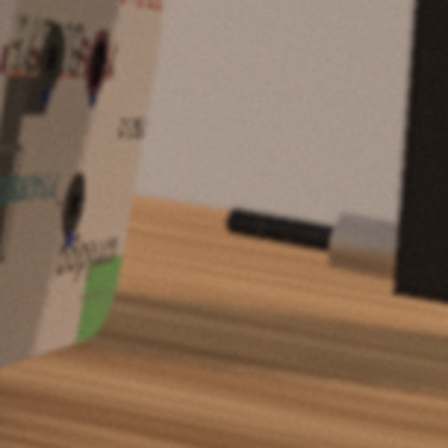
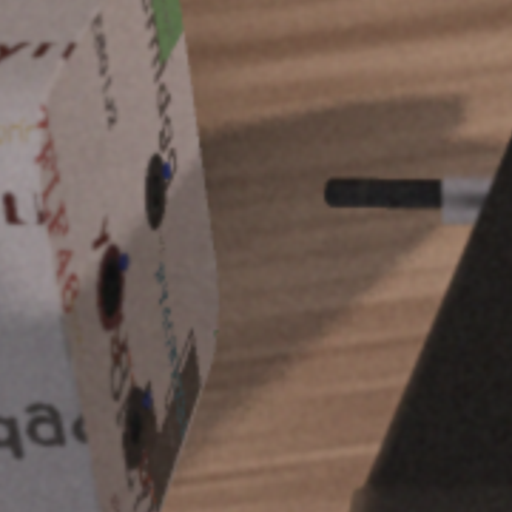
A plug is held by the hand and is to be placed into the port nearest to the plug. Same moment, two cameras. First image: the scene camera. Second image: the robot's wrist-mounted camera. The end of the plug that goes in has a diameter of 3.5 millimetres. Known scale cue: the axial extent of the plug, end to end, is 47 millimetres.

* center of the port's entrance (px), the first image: (73, 205)
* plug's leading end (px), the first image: (228, 219)
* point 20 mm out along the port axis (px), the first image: (220, 231)
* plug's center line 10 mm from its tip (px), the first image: (305, 234)
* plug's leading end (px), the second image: (326, 192)
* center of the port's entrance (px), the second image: (155, 191)
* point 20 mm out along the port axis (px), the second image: (323, 187)
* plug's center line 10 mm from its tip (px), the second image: (410, 193)
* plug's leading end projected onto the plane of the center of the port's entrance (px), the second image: (151, 196)
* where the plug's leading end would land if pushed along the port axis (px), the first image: (76, 193)
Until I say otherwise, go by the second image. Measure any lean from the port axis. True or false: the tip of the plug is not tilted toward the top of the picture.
False
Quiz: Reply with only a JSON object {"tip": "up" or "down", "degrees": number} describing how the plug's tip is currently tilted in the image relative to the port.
{"tip": "up", "degrees": 2}
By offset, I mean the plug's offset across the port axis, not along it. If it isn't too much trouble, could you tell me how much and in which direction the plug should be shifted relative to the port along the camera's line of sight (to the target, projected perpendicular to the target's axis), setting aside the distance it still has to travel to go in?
2 mm away from the camera
